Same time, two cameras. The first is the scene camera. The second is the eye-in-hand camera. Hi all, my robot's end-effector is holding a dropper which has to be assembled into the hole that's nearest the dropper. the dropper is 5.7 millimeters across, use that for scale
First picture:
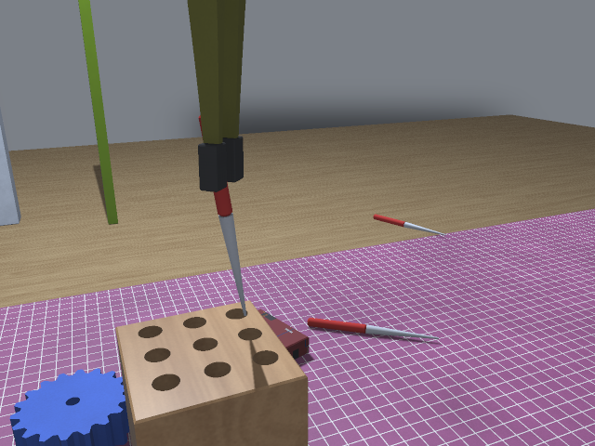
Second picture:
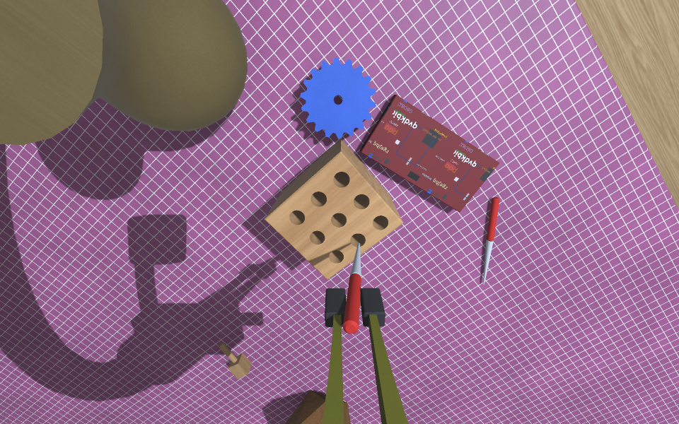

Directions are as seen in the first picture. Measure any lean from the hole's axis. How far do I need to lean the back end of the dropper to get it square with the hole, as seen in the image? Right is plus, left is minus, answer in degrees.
7°
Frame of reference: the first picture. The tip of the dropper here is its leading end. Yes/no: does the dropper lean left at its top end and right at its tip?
yes
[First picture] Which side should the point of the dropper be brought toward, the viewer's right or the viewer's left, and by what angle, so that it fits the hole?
The viewer's left, 7°
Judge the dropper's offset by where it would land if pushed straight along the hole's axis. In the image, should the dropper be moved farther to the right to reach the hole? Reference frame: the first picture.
Yes
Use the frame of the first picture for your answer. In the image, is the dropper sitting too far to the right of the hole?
No
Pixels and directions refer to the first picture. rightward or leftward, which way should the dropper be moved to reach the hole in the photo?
rightward
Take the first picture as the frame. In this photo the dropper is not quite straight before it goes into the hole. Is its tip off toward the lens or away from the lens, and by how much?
Away from the lens, 2°
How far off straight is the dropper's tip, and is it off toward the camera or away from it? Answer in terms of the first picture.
2°, away from the camera
